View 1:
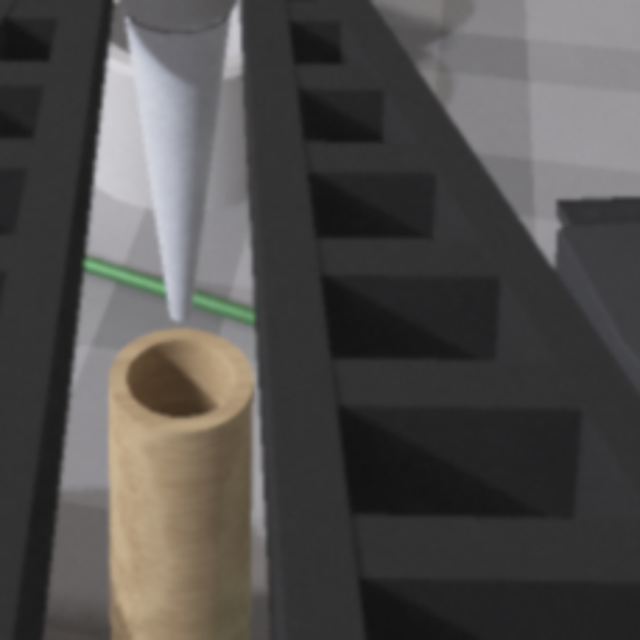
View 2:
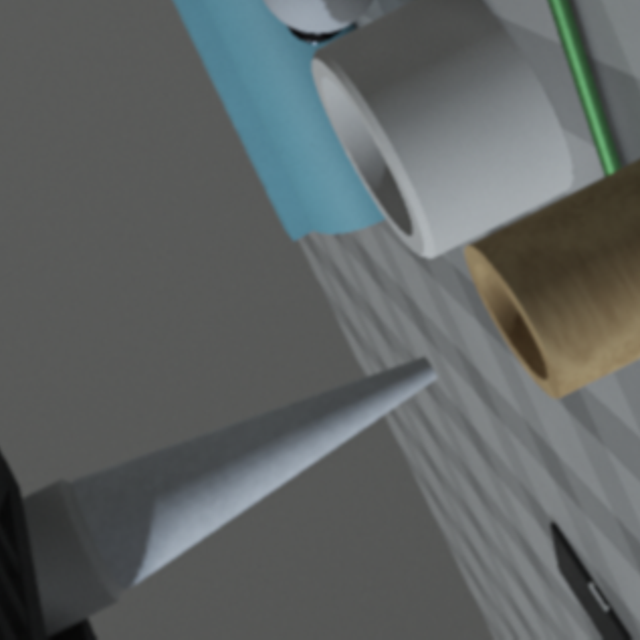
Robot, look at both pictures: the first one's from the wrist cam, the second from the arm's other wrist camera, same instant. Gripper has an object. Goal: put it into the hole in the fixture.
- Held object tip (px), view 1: [180, 314]
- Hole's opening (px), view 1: [181, 377]
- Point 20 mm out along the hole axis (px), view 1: [181, 200]
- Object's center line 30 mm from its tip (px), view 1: [178, 35]
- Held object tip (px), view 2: [430, 367]
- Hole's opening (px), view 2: [510, 321]
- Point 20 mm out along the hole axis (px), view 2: [307, 422]
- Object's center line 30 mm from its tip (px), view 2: [126, 520]
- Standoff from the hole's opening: 8.2 mm
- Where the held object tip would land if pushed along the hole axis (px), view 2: [515, 324]
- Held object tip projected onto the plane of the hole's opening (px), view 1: [180, 386]
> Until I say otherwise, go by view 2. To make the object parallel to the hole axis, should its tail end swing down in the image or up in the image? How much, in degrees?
0°
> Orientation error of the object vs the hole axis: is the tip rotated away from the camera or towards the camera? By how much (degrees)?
Towards, 1°
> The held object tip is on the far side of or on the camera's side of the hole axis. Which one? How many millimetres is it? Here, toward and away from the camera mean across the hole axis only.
Camera's side, 1.2 mm
